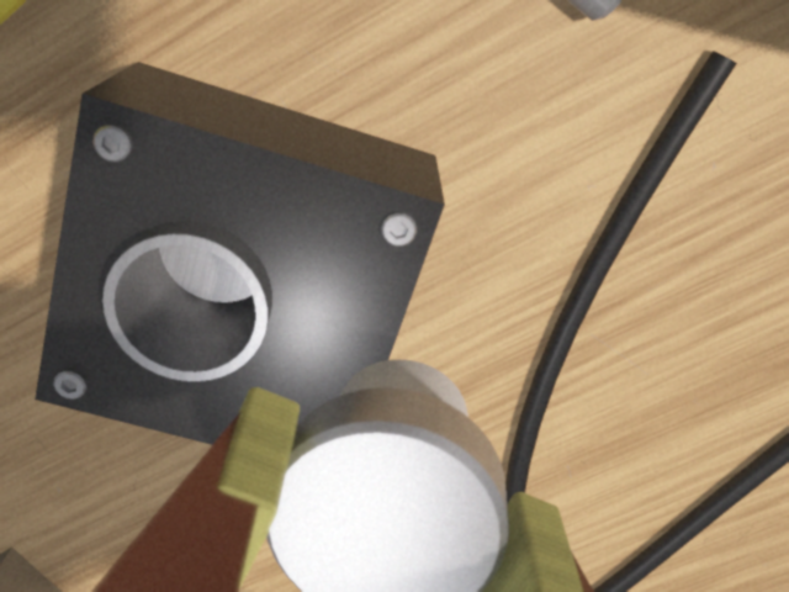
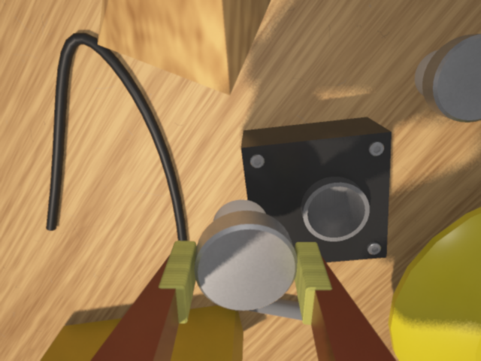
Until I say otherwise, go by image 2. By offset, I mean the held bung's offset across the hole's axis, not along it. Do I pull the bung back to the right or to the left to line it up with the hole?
right
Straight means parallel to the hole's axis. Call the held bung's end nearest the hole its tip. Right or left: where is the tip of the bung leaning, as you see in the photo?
left
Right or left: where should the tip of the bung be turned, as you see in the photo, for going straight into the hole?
right
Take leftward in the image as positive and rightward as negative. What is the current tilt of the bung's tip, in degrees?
6°
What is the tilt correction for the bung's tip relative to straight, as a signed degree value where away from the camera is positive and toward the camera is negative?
+2°
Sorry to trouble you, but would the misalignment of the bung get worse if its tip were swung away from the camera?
No
